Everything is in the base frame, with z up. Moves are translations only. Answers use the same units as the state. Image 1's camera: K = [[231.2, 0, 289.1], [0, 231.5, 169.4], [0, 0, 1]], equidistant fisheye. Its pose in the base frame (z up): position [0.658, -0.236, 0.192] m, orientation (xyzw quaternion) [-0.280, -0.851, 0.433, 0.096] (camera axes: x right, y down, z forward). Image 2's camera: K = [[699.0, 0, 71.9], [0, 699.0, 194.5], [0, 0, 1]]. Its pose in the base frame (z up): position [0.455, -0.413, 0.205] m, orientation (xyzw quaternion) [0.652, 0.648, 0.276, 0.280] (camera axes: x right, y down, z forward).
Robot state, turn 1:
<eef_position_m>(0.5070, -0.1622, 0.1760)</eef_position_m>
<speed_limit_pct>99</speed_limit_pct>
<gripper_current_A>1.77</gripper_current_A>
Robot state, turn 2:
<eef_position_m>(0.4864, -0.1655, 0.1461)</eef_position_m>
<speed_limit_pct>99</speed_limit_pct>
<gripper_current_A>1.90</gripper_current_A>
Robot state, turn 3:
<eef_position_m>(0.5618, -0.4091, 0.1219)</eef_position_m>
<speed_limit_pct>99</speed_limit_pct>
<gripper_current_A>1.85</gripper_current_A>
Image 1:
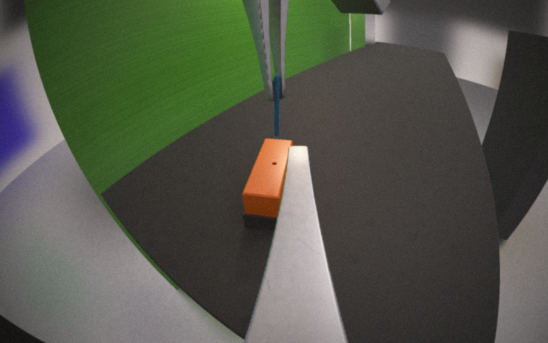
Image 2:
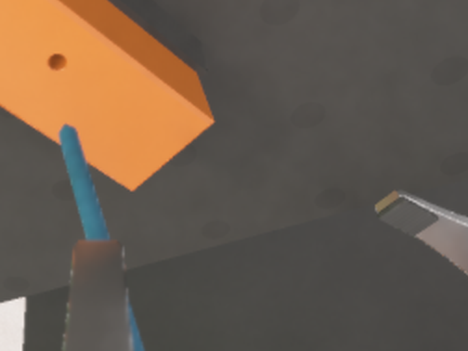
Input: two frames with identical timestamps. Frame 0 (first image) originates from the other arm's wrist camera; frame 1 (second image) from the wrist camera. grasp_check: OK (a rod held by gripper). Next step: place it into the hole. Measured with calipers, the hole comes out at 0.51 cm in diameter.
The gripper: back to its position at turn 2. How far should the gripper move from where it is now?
(-0.0754, 0.2436, 0.0242)

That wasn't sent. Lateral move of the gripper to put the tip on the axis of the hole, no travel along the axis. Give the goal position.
(0.5646, -0.4095, 0.1221)
